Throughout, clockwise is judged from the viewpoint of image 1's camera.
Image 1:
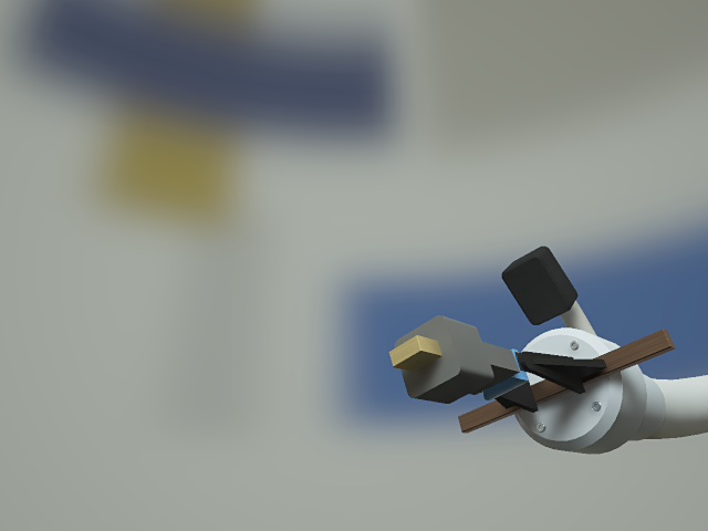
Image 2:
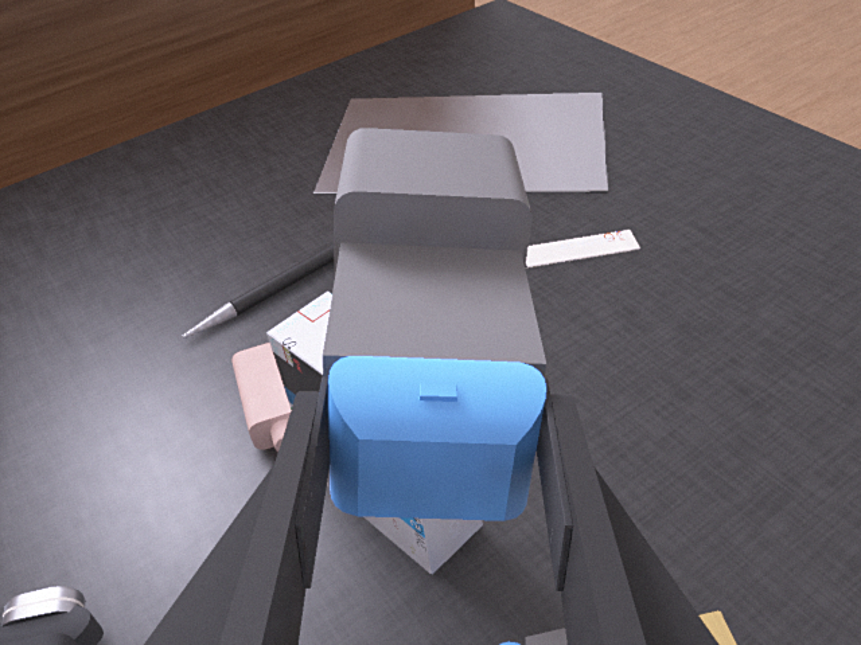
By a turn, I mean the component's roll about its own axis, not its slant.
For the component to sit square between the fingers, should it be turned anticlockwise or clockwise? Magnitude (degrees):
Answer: Clockwise, 3°
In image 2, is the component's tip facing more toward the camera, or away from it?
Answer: Away
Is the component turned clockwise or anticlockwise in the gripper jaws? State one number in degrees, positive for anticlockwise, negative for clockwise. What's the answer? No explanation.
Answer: 3
